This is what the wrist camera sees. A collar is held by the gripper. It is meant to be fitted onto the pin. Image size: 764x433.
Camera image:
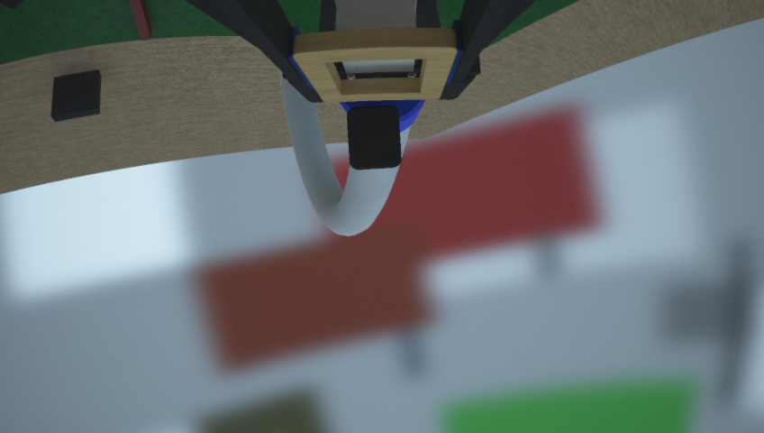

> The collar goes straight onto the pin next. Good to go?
Yes. It's lined up and straight, so push it straight on.
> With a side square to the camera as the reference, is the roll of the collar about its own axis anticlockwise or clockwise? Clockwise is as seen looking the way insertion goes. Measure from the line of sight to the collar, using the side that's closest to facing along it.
anticlockwise
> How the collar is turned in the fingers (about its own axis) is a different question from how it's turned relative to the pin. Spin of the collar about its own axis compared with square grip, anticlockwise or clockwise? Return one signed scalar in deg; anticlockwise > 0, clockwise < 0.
0
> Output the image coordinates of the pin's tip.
x=377, y=58
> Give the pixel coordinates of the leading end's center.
x=378, y=61
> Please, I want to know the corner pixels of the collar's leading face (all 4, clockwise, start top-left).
x=292, y=34, x=456, y=27, x=438, y=84, x=324, y=88
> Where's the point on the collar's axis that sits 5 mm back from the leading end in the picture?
x=378, y=76
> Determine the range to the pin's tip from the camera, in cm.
11.0 cm
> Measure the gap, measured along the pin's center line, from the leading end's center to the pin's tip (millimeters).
1
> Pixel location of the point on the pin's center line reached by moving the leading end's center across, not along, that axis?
x=378, y=61
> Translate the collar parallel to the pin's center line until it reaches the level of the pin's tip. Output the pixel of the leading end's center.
x=377, y=58
